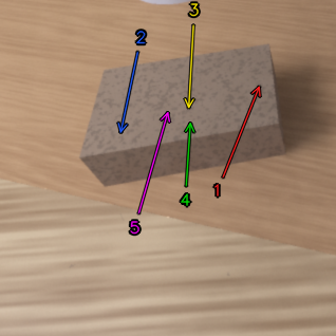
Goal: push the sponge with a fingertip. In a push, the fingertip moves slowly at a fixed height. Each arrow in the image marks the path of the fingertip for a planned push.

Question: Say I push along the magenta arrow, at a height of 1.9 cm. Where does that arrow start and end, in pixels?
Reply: From (138, 213) to (167, 112)

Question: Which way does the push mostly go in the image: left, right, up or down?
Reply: up

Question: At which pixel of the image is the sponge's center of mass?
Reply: (192, 110)

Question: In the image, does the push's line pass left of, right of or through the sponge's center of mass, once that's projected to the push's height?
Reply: Left of it

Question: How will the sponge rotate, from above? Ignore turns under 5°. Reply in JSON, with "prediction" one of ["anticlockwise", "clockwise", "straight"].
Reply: {"prediction": "clockwise"}
